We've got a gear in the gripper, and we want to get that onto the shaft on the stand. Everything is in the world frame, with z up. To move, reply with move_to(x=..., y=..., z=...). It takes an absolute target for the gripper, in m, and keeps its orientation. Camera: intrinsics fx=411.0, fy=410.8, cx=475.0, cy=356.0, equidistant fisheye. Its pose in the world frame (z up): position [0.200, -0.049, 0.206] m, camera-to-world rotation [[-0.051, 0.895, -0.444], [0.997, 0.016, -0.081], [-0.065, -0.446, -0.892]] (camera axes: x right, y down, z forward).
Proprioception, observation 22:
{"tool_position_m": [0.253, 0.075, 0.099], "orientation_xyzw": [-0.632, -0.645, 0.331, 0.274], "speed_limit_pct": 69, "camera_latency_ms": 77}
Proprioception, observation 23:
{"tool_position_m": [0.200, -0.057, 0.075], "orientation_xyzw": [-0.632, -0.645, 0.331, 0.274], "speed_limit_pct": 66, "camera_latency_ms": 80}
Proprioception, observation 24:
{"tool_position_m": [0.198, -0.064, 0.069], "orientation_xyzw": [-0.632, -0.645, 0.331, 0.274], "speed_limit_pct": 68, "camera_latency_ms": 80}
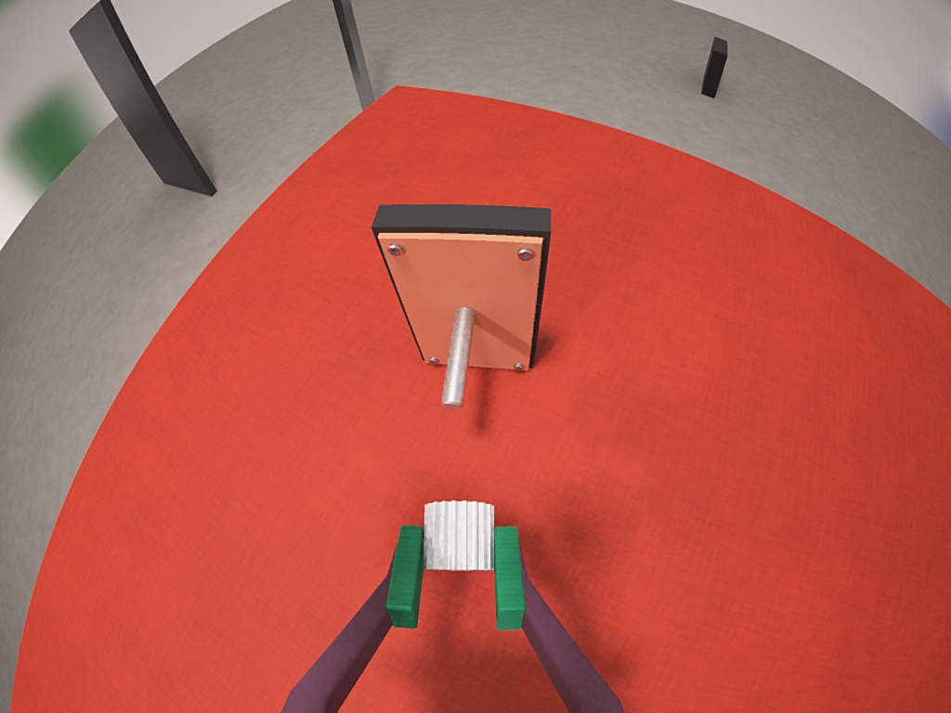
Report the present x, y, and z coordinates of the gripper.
[0.198, -0.064, 0.069]
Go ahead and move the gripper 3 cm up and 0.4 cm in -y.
move_to(x=0.198, y=-0.068, z=0.099)
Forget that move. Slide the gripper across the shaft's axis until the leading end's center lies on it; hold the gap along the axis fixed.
move_to(x=0.197, y=-0.073, z=0.058)
